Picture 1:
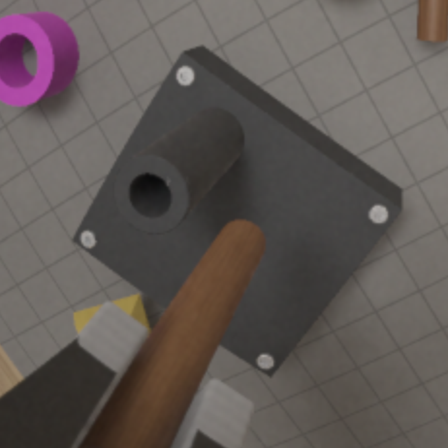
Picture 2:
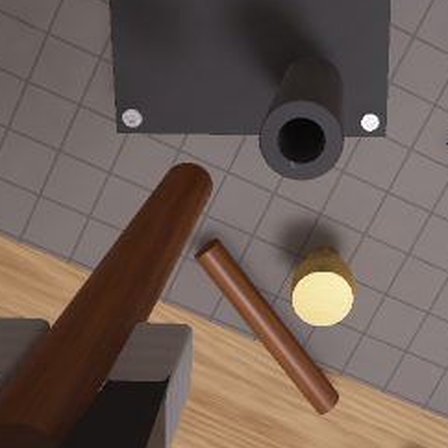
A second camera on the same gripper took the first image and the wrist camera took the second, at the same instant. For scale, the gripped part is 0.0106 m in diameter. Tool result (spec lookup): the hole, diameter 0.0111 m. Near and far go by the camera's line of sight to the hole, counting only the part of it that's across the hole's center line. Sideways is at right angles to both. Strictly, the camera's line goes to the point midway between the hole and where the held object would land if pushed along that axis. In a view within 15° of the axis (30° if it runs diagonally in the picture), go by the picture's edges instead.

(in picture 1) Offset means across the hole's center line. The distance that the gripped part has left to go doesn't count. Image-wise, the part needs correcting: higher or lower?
Higher

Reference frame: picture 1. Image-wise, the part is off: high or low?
Low

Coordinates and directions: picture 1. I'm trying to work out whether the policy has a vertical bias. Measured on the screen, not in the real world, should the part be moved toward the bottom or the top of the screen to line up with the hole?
Top

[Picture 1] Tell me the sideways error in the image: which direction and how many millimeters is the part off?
Right, 24 mm

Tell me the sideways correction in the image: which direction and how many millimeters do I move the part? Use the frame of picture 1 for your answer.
Left, 24 mm

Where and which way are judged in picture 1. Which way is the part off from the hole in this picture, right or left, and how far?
Right, 24 mm
